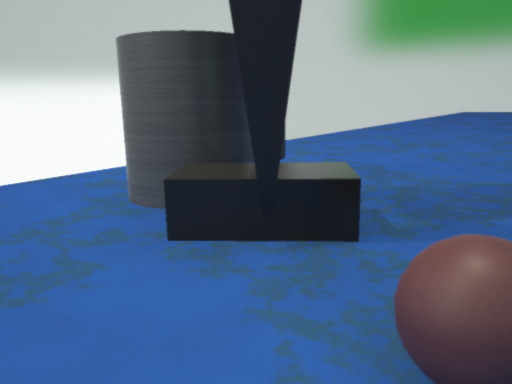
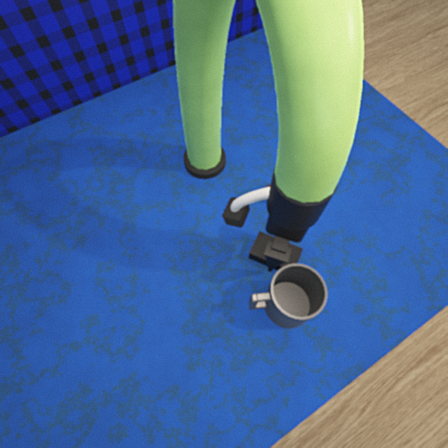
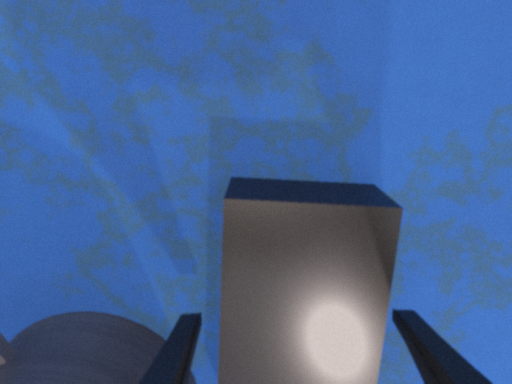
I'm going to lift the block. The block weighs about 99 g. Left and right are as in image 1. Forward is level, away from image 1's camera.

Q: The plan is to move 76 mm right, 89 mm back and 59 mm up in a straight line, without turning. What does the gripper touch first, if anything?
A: The block
